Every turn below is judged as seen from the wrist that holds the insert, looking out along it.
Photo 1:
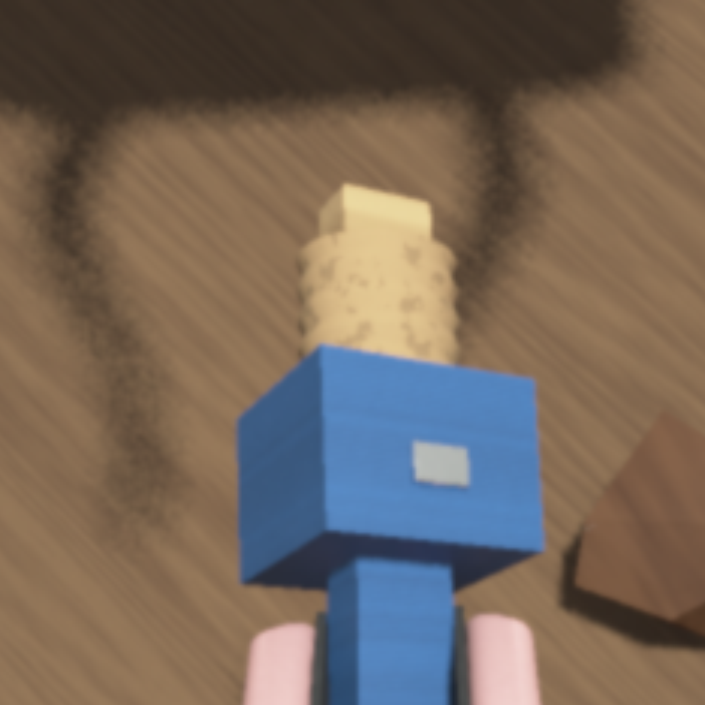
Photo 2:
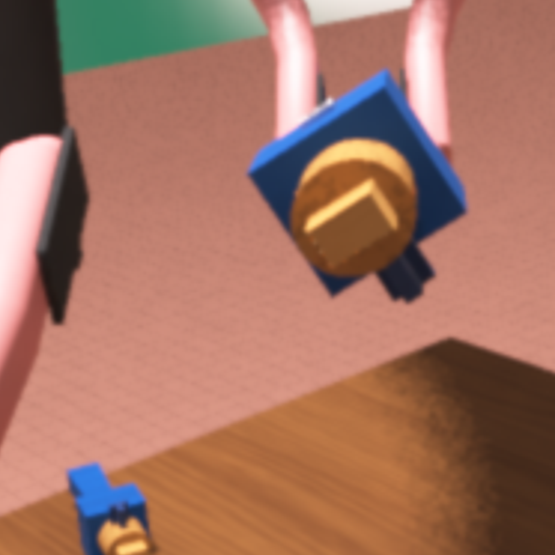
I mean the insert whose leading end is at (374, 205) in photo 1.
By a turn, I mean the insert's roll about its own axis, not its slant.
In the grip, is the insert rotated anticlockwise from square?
No

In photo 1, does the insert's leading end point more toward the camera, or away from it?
Away
